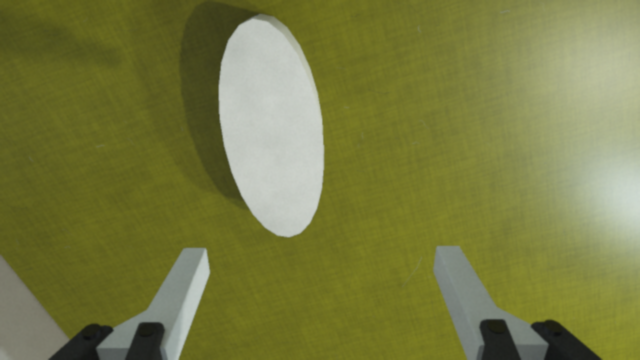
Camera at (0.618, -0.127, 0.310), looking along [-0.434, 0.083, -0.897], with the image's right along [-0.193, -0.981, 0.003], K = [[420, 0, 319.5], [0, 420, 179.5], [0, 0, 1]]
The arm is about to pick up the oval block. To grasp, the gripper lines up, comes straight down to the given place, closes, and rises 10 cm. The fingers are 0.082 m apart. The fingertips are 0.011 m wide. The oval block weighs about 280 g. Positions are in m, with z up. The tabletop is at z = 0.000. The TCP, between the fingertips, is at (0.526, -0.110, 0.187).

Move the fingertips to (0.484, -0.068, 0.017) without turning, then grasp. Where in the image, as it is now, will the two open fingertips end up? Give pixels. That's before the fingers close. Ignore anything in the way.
(224, 178) and (330, 177)

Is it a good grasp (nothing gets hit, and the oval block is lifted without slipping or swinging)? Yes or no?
Yes
